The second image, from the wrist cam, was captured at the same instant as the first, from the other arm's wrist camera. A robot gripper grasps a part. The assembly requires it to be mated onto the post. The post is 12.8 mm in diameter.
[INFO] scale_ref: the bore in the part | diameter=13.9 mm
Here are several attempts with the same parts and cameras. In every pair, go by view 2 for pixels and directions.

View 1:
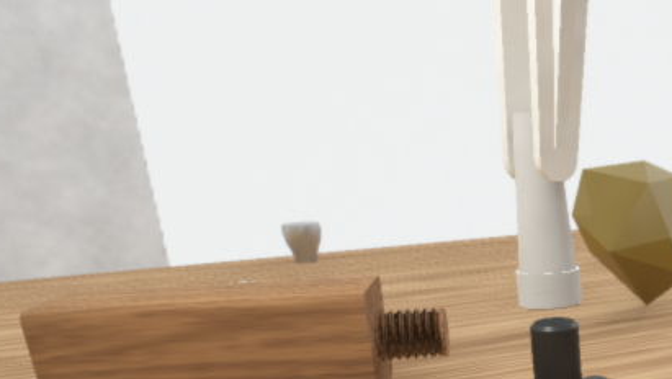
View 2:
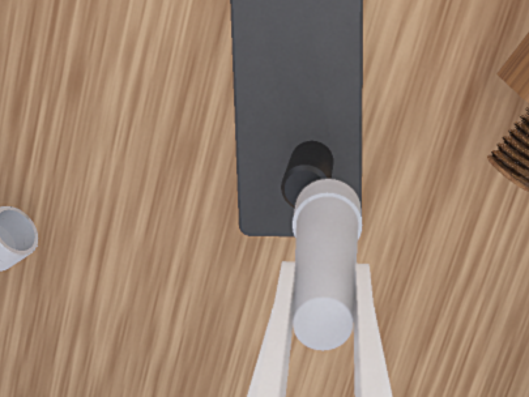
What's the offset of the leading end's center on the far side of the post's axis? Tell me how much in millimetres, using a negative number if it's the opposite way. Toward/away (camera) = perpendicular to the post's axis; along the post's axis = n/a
2.8
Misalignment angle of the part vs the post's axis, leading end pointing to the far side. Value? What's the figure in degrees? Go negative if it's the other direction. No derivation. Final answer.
-0.1
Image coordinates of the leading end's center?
[328, 209]

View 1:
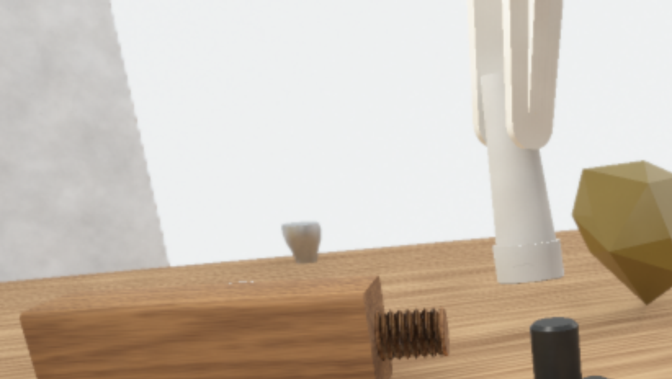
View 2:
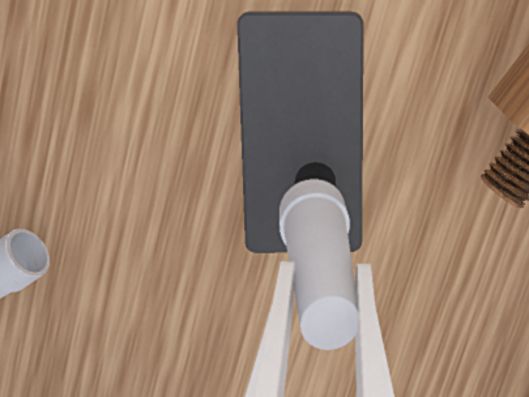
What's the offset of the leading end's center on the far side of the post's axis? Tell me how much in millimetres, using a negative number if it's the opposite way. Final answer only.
-5.7
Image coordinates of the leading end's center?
[312, 210]

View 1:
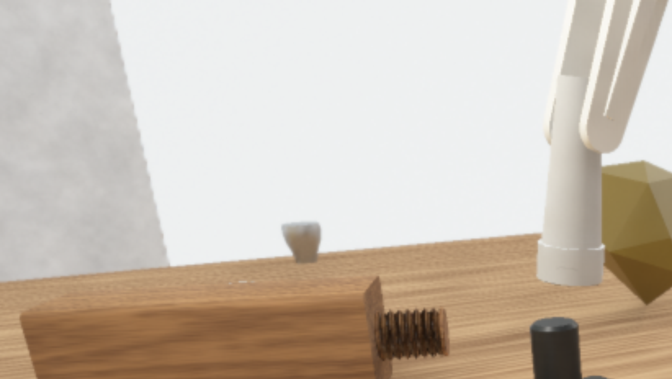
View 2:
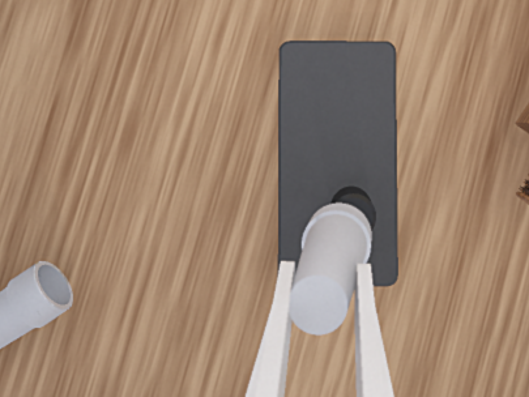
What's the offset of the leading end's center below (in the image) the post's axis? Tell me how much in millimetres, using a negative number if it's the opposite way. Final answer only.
2.9
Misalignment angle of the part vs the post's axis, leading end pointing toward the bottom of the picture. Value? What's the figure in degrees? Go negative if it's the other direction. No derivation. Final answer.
-4.3
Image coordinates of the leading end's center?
[339, 235]

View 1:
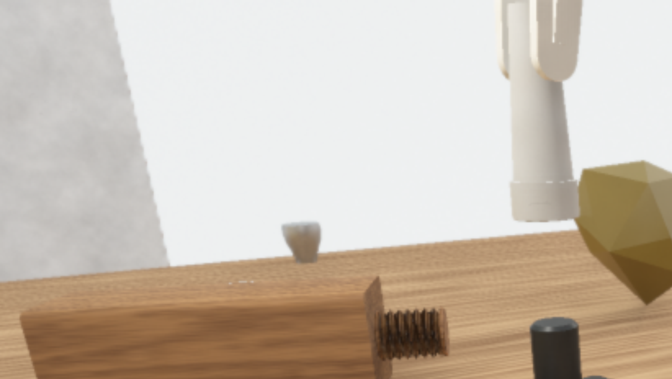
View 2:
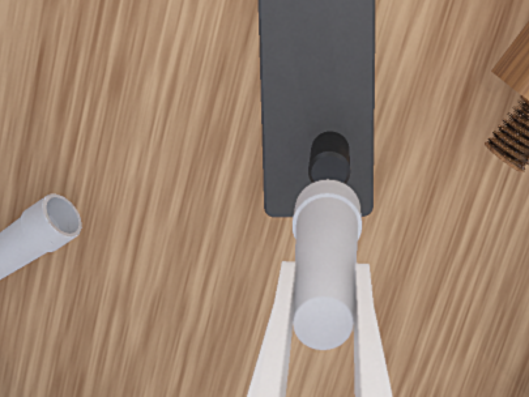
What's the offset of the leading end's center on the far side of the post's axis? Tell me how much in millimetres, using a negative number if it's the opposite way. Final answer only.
0.0
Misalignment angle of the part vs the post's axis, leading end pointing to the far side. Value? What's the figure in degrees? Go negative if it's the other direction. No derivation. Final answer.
0.0
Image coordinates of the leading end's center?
[327, 210]

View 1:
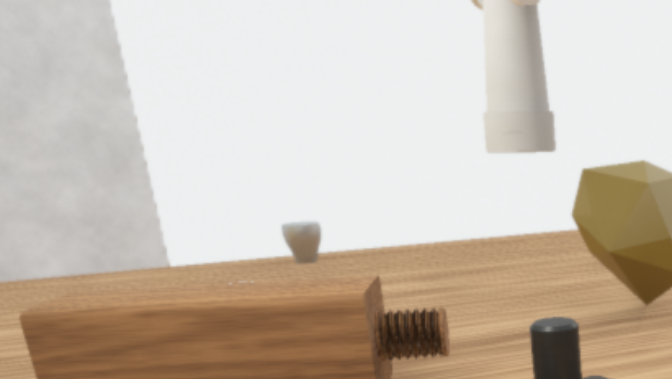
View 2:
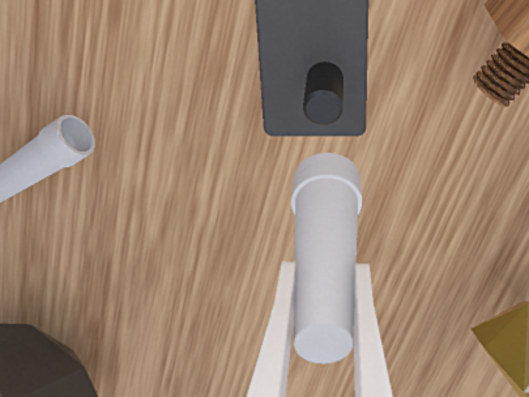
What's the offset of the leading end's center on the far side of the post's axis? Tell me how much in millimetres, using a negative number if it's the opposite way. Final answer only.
-4.3
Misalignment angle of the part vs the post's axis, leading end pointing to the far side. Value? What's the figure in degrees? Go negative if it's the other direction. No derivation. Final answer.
-0.9
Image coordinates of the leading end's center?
[327, 179]
